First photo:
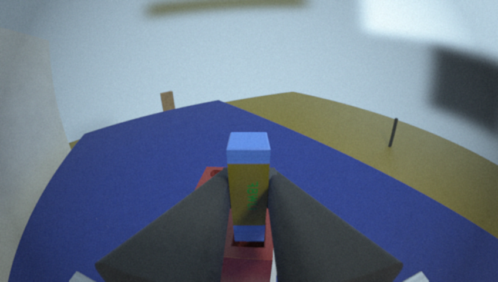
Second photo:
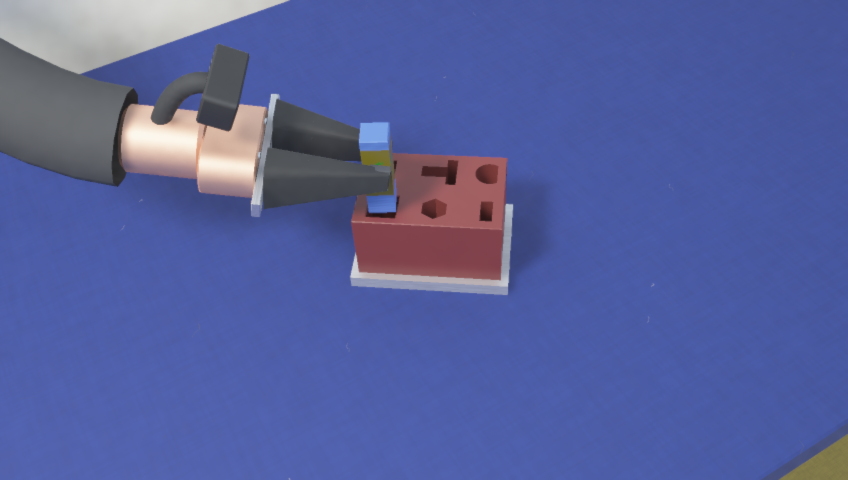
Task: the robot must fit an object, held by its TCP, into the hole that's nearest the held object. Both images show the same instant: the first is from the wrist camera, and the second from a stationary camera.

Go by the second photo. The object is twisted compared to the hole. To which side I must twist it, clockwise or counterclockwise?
Clockwise
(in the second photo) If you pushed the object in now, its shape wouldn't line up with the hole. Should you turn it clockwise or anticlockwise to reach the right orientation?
Turn it clockwise.
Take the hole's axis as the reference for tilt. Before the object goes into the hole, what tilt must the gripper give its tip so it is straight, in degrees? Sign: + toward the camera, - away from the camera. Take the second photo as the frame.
+2°
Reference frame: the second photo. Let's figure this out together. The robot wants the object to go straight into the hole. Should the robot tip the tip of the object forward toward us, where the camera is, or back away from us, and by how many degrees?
Forward toward us, 2 degrees.
